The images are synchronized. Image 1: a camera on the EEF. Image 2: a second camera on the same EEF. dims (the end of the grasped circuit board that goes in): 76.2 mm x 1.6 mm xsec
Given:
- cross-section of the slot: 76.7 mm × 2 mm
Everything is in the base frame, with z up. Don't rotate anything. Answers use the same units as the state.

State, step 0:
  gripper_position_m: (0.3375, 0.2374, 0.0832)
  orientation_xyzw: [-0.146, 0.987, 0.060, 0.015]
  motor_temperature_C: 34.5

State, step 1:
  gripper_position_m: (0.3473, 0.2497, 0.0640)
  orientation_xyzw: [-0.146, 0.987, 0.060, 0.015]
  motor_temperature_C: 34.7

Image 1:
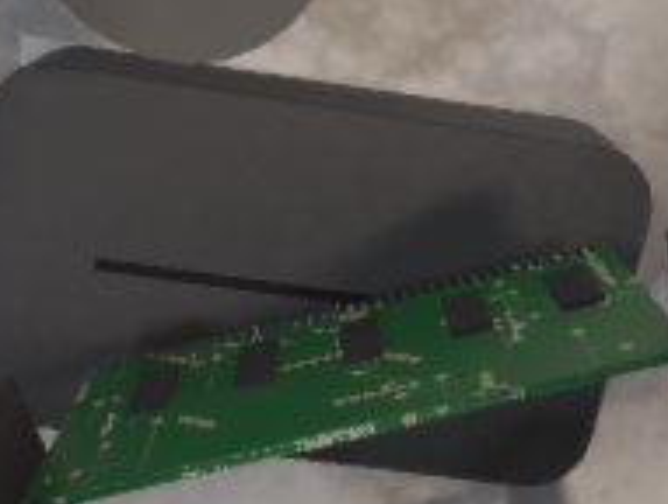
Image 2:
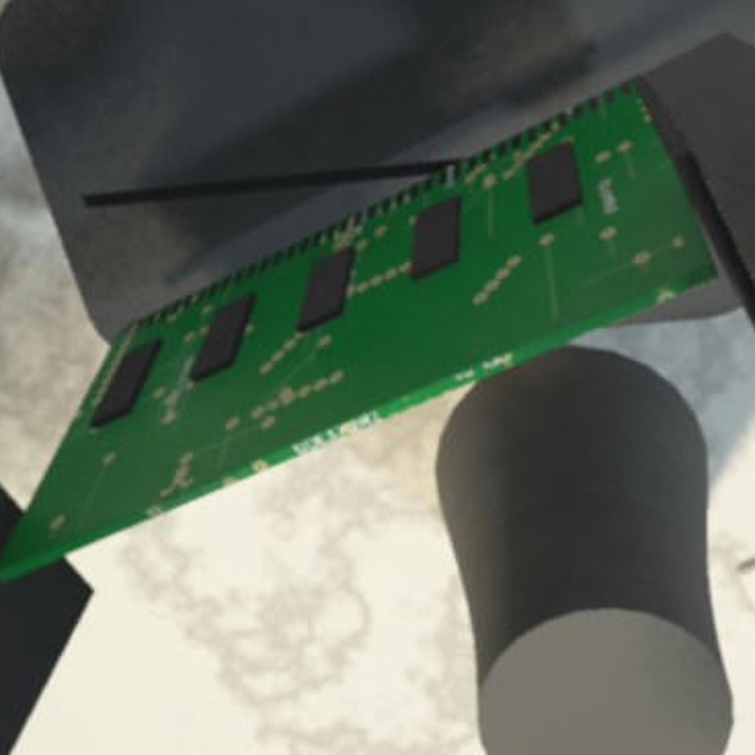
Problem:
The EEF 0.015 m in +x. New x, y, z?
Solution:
(0.3623, 0.2497, 0.0640)
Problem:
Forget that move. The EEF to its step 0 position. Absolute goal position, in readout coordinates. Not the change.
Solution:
(0.3375, 0.2374, 0.0832)
